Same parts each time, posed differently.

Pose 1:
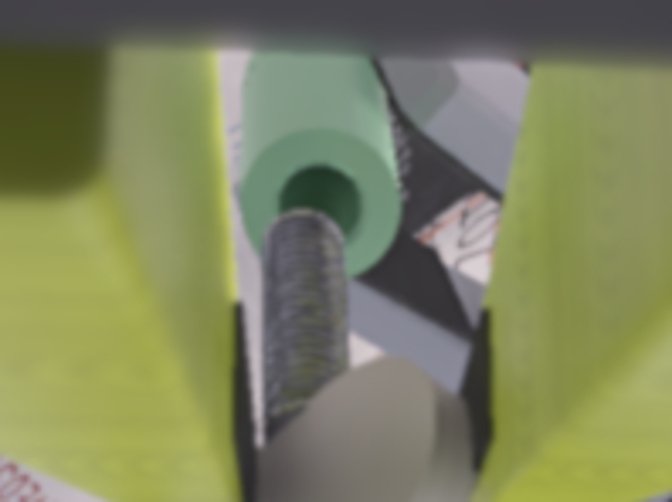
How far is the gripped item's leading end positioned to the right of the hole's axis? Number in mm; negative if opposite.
-1.9
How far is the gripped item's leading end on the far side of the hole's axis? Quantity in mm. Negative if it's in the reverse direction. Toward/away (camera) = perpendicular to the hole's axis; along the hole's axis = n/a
-0.3
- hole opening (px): [320, 210]
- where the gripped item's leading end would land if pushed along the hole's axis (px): [301, 207]
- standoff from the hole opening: 6.9 mm

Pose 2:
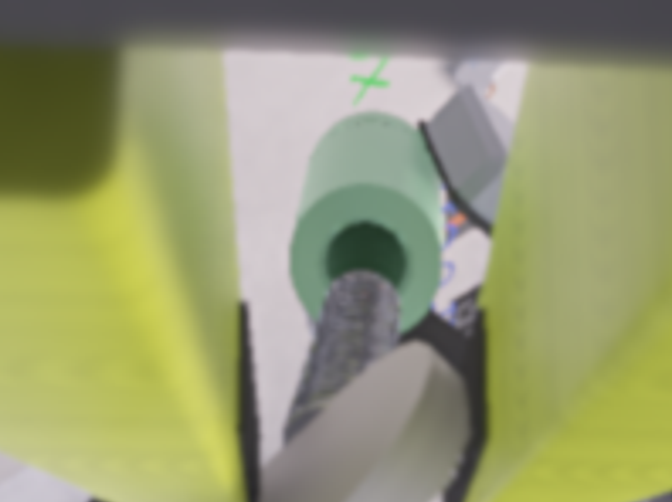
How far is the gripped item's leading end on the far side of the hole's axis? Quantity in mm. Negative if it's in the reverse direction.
2.2
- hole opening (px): [365, 265]
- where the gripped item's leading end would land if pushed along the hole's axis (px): [365, 286]
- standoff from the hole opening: 5.4 mm

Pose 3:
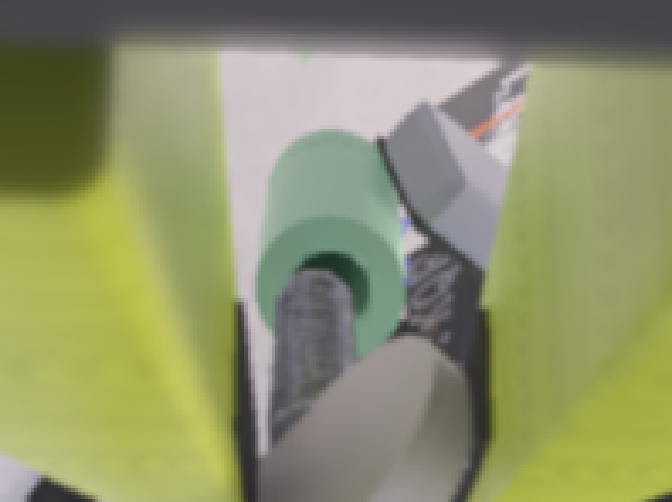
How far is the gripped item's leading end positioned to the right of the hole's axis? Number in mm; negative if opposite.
-1.6
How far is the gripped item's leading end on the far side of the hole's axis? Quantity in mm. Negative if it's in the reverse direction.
-1.3
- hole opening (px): [330, 293]
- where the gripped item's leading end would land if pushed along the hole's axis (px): [315, 280]
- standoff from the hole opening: 6.1 mm

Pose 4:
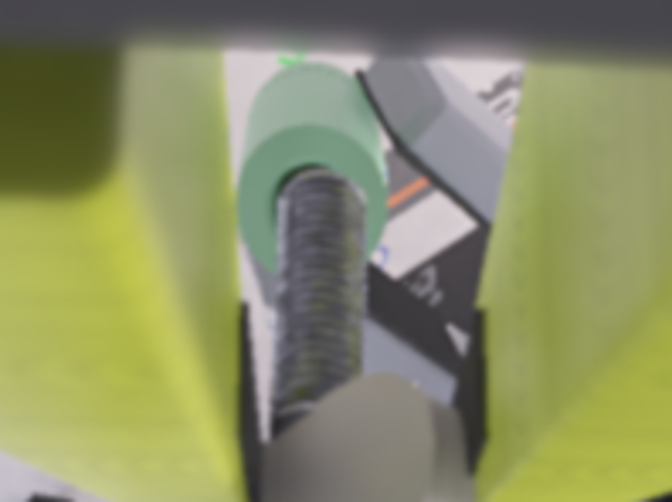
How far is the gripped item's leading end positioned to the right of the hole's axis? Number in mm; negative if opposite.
1.1
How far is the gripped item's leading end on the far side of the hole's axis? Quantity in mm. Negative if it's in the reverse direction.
-5.0
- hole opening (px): [311, 208]
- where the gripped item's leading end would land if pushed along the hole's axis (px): [323, 157]
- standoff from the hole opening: 13.3 mm

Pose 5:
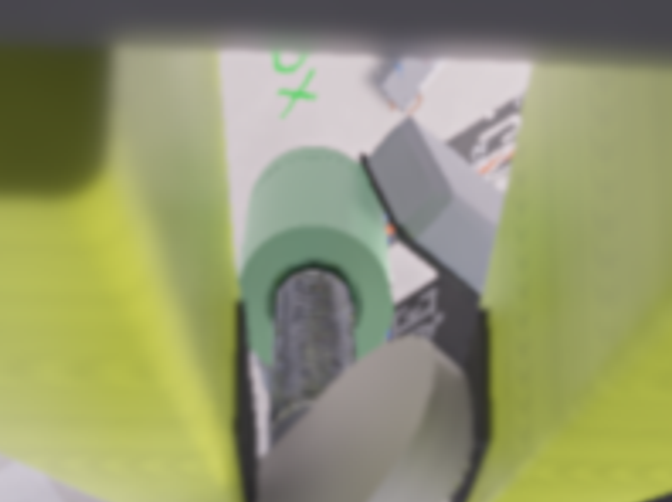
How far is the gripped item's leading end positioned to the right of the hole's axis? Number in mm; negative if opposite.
0.0
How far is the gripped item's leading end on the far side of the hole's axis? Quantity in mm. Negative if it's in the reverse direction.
0.0
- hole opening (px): [314, 306]
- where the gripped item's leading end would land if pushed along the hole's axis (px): [314, 306]
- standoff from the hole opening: 0.3 mm

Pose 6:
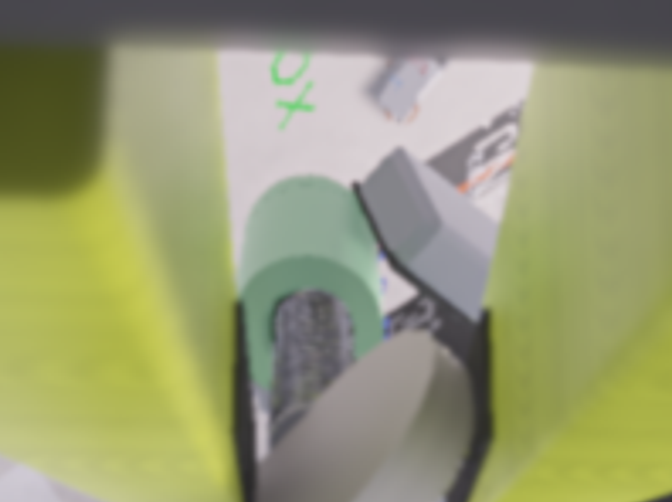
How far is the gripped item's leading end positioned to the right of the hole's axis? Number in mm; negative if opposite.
0.7
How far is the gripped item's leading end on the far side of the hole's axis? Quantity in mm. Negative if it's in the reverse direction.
-1.9
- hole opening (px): [307, 332]
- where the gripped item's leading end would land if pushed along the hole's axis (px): [314, 314]
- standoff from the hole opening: 2.6 mm
